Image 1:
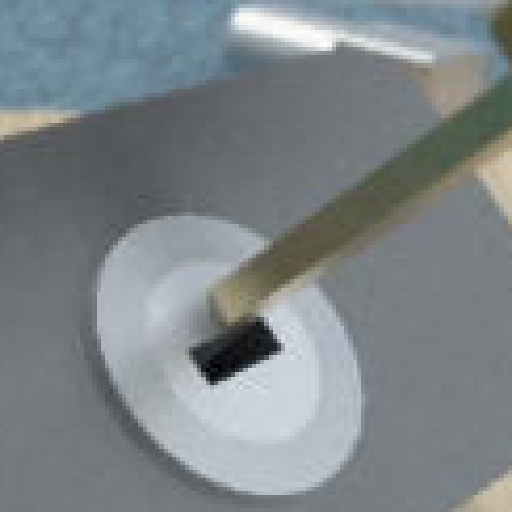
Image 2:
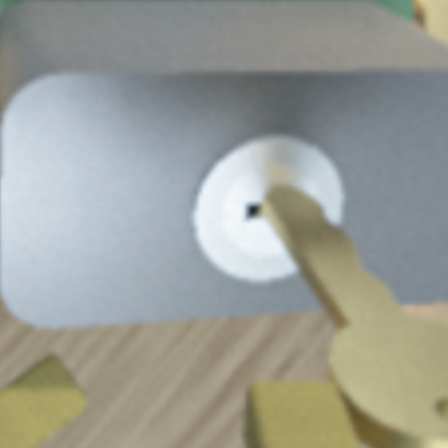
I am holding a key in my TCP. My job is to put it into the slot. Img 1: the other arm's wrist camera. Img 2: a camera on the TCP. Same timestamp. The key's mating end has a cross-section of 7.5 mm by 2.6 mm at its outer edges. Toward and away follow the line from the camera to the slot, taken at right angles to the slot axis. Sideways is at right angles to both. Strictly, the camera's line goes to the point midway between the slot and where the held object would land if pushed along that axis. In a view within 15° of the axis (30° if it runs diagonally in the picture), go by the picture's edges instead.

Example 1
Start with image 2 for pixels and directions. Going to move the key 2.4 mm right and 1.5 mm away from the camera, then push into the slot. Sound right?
No. That move goes the wrong way. Tilt the key's back end 5° toward the camera, pivoting on its tip. Shift the key 2.4 mm left and 1.5 mm away from the camera. Then guide it straight in.
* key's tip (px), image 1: x=226, y=310
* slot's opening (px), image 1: x=236, y=350
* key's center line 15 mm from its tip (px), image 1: x=376, y=206
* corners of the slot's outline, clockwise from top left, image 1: x=185, y=350, x=261, y=315, x=284, y=350, x=209, y=388
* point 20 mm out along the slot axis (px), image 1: x=423, y=195
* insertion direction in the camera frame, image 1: [-0.67, 0.48, 0.57]
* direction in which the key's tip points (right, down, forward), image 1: [-0.73, 0.43, 0.54]
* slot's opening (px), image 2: x=270, y=210
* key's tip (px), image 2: x=279, y=193
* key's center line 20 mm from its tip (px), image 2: x=340, y=274
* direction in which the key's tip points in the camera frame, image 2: [-0.23, -0.31, 0.92]
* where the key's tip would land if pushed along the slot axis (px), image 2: x=278, y=192
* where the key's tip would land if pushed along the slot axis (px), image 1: x=224, y=312

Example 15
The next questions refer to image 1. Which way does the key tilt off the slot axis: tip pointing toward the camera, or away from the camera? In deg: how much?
2° toward

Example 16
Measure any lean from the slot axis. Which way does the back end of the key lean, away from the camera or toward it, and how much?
Away from the camera, 2 degrees.
